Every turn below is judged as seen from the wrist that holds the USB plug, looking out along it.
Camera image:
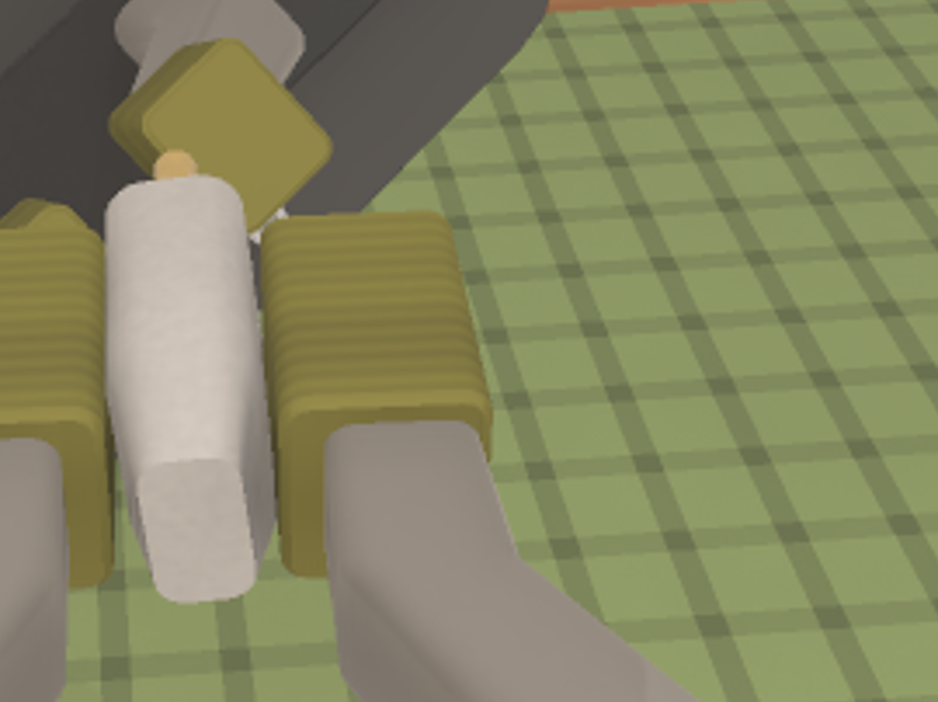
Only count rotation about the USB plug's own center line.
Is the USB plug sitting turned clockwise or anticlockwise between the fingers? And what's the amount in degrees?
Anticlockwise, 5°
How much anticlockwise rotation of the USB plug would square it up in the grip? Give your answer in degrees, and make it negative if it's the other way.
-5
